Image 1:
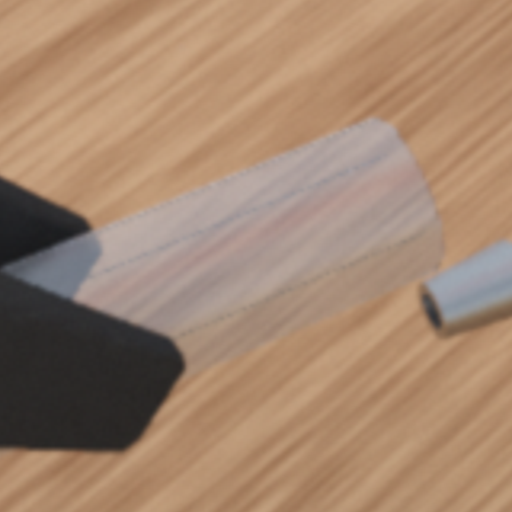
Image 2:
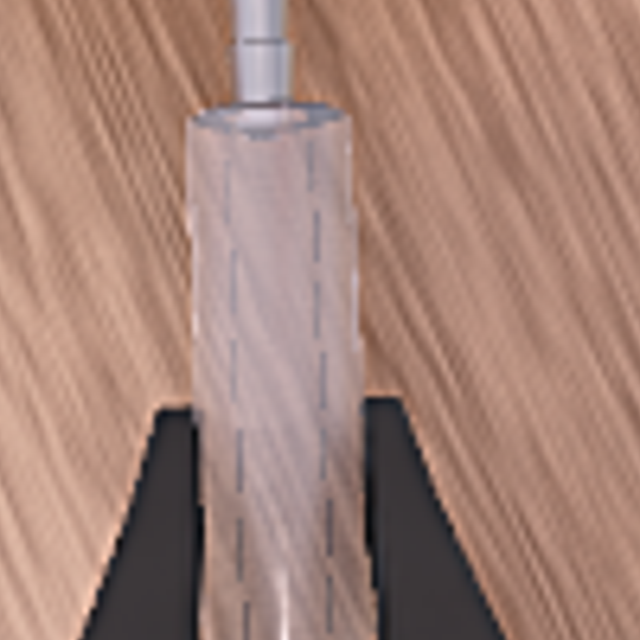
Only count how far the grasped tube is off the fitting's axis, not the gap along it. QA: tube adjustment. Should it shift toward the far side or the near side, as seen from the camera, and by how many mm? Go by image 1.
Far side, 8.2 mm

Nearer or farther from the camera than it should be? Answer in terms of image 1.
nearer

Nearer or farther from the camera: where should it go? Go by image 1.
farther

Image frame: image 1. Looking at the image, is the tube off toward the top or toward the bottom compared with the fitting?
It's off toward the top of the image.

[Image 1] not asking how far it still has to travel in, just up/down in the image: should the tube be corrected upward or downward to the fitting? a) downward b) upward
a

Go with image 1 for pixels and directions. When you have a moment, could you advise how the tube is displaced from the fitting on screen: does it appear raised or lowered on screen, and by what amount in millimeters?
Raised, 7.8 mm
